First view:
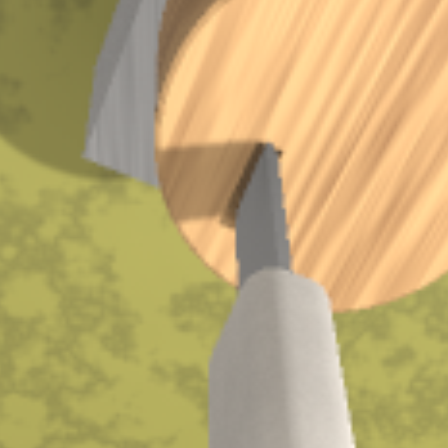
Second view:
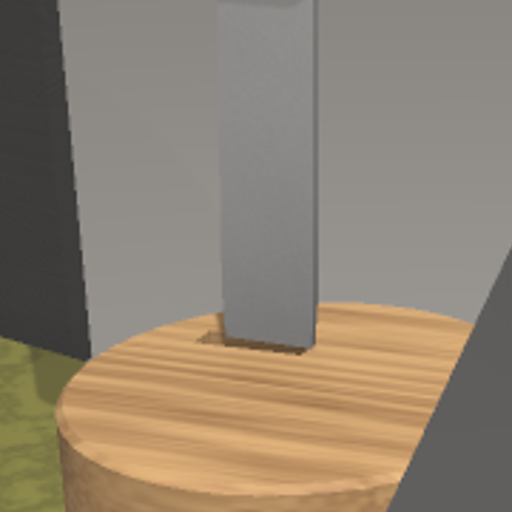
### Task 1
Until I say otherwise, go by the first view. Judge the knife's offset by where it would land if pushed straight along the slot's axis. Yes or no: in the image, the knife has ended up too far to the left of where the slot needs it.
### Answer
No

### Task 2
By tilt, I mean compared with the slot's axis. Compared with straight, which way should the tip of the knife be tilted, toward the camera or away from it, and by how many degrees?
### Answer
Toward the camera, 3°

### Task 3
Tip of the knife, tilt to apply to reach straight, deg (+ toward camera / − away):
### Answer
3°

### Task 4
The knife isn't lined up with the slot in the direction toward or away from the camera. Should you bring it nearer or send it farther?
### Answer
Farther

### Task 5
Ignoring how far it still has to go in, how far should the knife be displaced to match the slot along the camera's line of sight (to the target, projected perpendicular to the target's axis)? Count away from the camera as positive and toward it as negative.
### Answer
+2.3 mm
